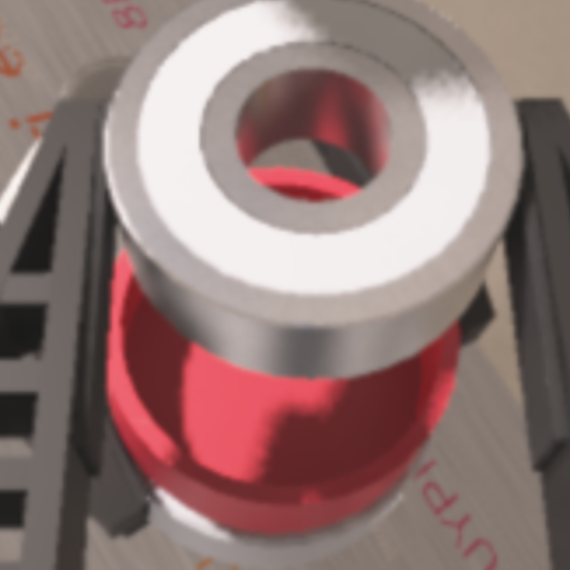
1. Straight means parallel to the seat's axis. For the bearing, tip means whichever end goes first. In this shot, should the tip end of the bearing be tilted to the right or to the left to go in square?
It should be tilted to the left.

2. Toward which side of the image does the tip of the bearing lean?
Right

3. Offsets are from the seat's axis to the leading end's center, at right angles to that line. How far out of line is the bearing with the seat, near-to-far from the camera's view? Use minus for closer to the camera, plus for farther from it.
+2.5 mm

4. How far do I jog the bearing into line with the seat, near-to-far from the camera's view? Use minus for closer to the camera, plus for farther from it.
-2.5 mm

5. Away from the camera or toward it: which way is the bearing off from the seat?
away
